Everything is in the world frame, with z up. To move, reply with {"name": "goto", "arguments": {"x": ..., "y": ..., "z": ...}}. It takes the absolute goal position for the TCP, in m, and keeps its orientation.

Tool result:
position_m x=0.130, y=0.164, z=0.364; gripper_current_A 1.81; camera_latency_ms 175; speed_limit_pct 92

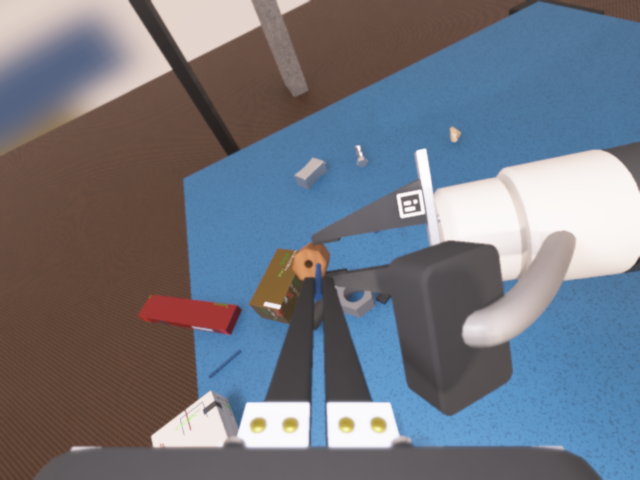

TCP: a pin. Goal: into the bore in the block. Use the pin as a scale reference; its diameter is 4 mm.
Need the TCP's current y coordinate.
0.164
